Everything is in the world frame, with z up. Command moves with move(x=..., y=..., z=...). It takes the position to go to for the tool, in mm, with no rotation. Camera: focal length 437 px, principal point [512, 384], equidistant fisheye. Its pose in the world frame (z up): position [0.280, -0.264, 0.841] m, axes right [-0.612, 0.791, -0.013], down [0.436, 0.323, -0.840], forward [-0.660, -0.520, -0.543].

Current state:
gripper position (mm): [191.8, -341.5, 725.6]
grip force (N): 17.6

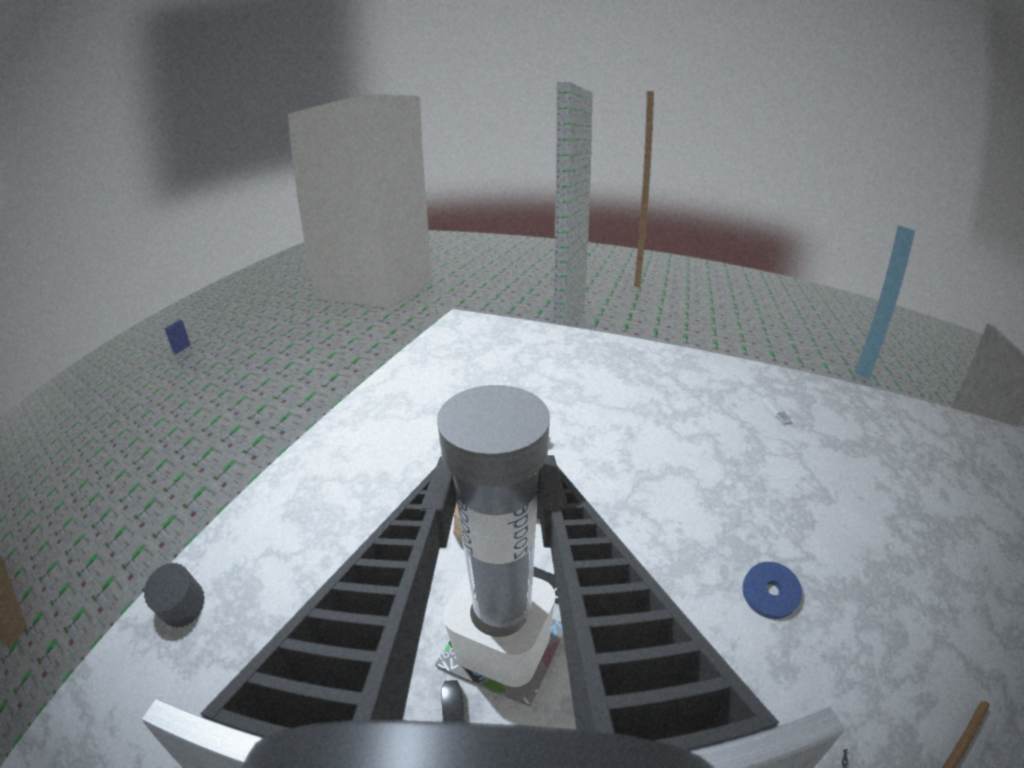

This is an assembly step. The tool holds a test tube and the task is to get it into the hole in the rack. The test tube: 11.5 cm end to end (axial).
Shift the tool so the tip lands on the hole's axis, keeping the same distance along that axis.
move(x=193.9, y=-342.2, z=725.6)
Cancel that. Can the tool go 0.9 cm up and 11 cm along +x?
move(x=301.8, y=-341.5, z=734.6)
